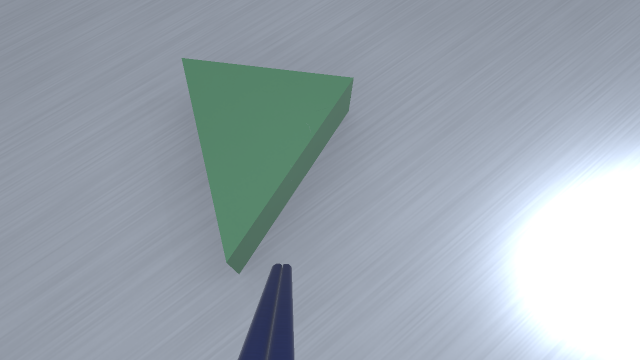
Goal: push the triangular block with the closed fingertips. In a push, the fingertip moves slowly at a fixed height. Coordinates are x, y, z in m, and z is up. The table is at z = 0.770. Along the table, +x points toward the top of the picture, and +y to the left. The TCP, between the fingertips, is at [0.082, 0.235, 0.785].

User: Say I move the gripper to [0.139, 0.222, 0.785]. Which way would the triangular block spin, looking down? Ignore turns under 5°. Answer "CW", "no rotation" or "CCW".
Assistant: CCW

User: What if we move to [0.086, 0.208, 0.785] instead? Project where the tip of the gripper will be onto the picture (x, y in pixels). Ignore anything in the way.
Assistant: [370, 259]

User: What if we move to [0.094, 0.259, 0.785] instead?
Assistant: [210, 235]
